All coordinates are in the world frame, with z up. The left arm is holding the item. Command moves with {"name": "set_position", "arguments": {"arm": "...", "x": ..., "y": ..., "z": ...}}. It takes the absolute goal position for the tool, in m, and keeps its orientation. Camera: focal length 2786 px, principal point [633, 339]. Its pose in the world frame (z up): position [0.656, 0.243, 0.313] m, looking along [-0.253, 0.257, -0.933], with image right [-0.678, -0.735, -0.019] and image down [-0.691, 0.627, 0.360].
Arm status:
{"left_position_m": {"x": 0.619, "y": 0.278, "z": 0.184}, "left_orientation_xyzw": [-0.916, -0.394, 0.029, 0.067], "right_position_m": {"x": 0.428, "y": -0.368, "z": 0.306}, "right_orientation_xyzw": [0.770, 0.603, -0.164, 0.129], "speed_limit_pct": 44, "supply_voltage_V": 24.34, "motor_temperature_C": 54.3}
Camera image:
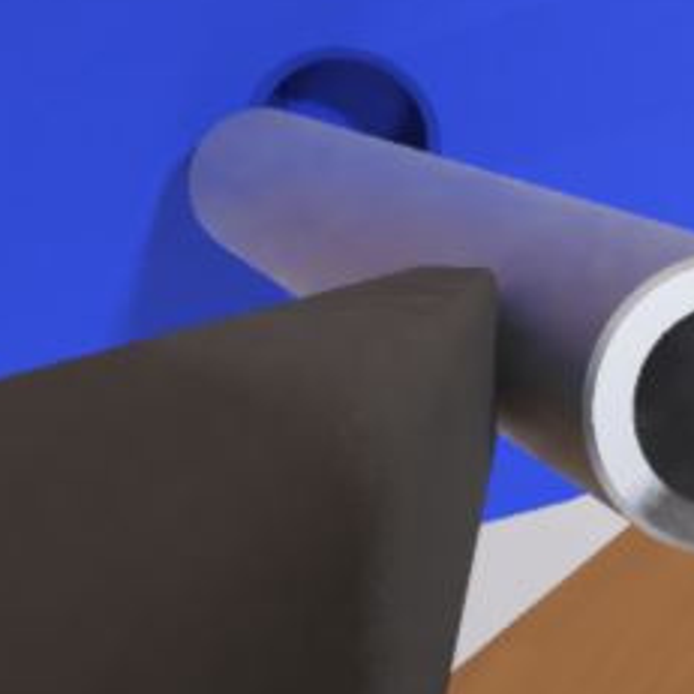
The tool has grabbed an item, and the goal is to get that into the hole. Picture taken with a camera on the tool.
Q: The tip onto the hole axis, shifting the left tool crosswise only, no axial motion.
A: {"name": "set_position", "arguments": {"arm": "left", "x": 0.615, "y": 0.274, "z": 0.184}}
